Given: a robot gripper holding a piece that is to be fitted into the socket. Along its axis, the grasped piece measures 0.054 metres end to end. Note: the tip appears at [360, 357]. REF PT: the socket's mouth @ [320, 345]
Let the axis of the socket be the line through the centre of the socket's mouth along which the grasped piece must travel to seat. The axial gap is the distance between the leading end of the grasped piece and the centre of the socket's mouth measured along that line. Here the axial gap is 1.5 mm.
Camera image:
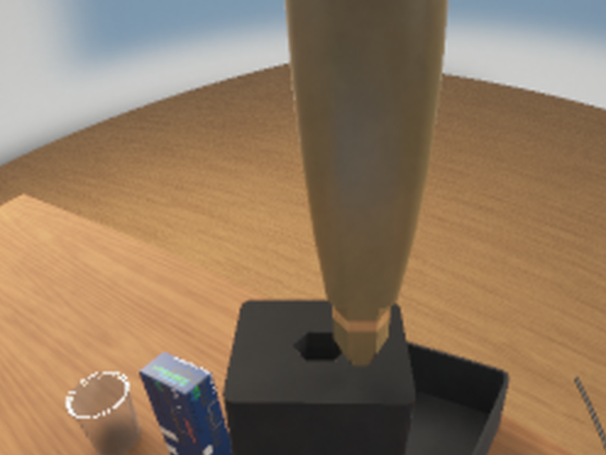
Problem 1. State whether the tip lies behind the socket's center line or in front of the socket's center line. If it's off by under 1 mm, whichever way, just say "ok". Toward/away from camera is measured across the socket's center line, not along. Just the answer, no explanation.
in front

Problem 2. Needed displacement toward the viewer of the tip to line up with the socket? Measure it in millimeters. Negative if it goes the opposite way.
-3.3

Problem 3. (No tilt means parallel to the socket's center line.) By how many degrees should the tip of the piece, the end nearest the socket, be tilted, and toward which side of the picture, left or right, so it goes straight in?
1.7° to the left

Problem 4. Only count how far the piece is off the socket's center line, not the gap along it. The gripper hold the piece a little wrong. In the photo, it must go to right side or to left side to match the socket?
Left side

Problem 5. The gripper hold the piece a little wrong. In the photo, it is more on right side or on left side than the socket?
Right side

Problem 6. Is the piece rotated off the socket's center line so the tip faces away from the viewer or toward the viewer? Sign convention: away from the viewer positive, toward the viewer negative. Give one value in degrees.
-0.1
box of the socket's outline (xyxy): [294, 331, 345, 360]
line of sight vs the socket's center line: 52.6°
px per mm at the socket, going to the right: 11.6
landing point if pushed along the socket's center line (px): [358, 371]
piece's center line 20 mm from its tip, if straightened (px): [375, 105]
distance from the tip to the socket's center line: 4.7 mm
